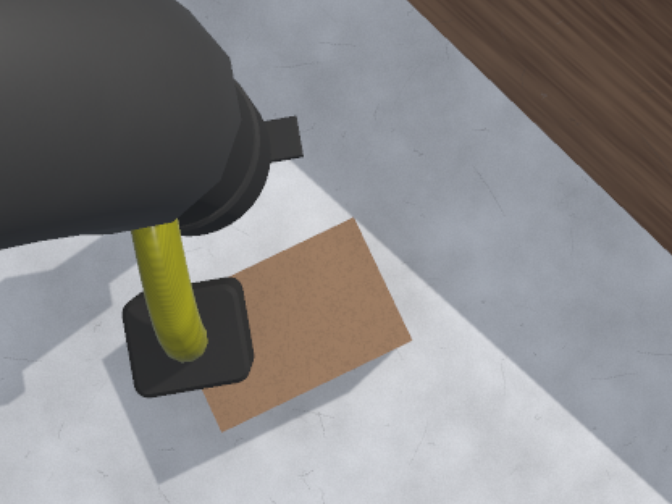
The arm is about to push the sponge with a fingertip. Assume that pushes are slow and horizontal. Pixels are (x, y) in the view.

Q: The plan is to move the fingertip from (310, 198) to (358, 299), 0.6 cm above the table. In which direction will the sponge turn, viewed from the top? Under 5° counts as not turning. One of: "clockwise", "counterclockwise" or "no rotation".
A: clockwise
